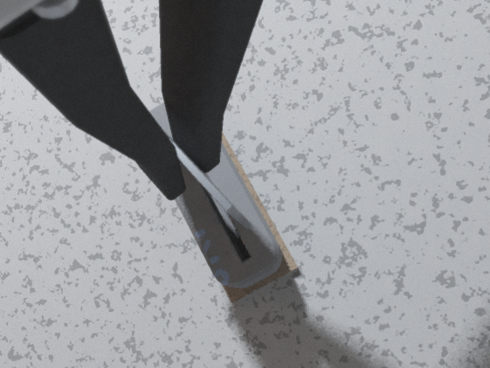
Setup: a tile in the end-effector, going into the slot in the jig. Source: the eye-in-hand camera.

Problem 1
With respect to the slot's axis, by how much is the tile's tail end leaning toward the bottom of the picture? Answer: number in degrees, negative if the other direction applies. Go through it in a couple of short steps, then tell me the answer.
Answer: Leading end at (200, 173)
20 mm back along its center line: (184, 157)
If it were straight, that would be at (184, 155)
The difference has a component of 2.6 px toward the bottom of the picture
At about 3.02 px/mm, that's 2.6 / 3.02 = 0.9 mm
Its tail end leans asin(0.9 / 20) = 3° that way, so its leading end points toward the top of the picture
So: 3

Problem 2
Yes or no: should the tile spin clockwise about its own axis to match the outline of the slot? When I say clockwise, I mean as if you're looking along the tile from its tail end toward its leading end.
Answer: yes

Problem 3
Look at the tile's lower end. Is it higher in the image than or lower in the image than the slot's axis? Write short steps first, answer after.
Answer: Leading end at (200, 173), slot at (211, 194)
Gap along the axis ≈ 5.2 mm
Pushed straight in, it lands at (203, 177)
Its miss has a component of 17.1 px toward the top of the picture
Scale that way ≈ 2.55 px/mm
Offset = 17.1 / 2.55 = 6.7 mm
So: higher
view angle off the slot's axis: 20°
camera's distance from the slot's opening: 15.2 cm
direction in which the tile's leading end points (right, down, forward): [0.20, 0.04, 0.98]
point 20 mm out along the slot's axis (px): (197, 179)
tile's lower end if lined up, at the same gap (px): (208, 190)
